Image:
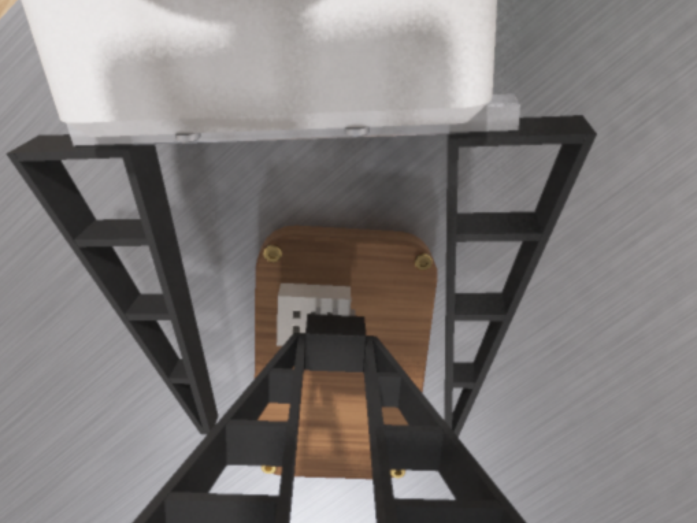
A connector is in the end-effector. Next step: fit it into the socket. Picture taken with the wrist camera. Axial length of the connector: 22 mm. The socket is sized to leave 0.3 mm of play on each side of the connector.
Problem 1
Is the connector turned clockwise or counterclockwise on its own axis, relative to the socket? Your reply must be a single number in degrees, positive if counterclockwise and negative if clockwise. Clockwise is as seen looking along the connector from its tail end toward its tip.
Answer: 0
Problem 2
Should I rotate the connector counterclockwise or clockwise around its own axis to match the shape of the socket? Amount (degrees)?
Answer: 0°
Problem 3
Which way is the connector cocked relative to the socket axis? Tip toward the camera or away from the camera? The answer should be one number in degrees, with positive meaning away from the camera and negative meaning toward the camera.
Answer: 0
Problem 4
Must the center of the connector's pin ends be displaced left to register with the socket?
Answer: Yes
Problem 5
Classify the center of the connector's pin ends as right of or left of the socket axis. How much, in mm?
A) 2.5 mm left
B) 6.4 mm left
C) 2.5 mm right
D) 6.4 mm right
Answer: D
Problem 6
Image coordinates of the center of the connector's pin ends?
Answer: (334, 318)
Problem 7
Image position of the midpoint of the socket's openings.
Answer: (313, 323)
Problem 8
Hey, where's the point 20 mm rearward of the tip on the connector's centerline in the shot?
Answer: (334, 350)
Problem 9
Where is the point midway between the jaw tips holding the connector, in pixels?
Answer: (334, 346)
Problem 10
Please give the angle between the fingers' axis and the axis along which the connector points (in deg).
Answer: 0°
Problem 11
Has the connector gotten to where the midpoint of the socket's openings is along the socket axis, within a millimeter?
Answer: Yes
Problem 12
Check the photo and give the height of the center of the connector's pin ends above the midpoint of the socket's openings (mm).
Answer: 0.1 mm
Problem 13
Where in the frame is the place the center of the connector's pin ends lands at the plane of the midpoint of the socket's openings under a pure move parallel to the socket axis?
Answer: (334, 318)
